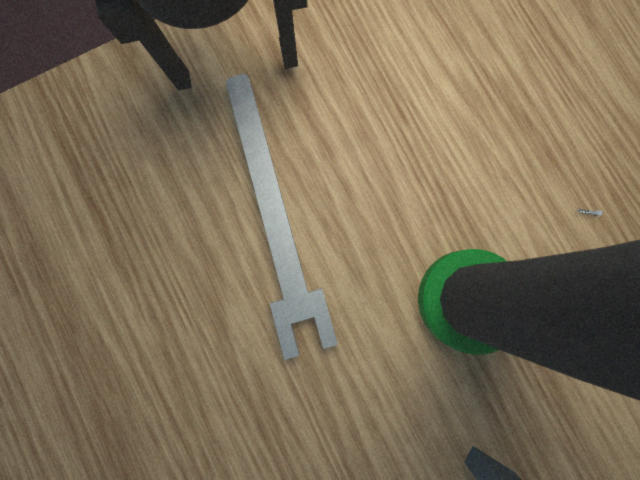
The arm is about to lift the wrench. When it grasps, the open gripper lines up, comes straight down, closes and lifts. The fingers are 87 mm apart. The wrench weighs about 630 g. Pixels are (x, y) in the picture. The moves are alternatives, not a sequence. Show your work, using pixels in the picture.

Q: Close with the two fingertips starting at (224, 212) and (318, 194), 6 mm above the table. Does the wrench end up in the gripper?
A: Way in: clear.
The fingers overlap it by 7 mm from their tips.
Width at the pads: 22 mm
Once gripped, the pads press on it about 5° from head-on.
Weight: about 630 g
Center of mass: (276, 222), 18 mm horizontally from the middle of where it's gripped
The pads can hold that.
Answer: Yes

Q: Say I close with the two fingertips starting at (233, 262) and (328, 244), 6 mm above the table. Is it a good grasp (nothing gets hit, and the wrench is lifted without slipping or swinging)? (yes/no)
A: Way in: clear.
The fingers overlap it by 6 mm from their tips.
Width at the pads: 22 mm
Once gripped, the pads press on it head-on.
Weight: about 630 g
Center of mass: (276, 222), 28 mm horizontally from the middle of where it's gripped
The pads can hold that.
Answer: yes

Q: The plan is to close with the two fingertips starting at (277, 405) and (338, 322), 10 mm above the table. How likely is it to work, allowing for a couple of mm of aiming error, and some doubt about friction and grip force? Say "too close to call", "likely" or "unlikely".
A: Way in: clear.
The fingers overlap it by 3 mm from their tips.
They meet a corner or a slope.
That's too steep for friction to hold.
Answer: unlikely

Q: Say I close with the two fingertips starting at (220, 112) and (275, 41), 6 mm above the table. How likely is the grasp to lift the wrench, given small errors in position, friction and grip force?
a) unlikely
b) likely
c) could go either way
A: Way in: clear.
The fingers overlap it by 7 mm from their tips.
They meet a corner or a slope.
That's too steep for friction to hold.
Answer: a

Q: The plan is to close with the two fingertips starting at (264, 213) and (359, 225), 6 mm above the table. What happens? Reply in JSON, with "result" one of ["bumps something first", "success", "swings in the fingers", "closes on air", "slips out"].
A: Way in: a finger hits the wrench at (264, 203).
Answer: {"result": "bumps something first"}

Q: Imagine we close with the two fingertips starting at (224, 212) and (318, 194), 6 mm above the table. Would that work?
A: Way in: clear.
The fingers overlap it by 7 mm from their tips.
Width at the pads: 22 mm
Once gripped, the pads press on it about 5° from head-on.
Weight: about 630 g
Center of mass: (276, 222), 18 mm horizontally from the middle of where it's gripped
The pads can hold that.
Answer: Yes
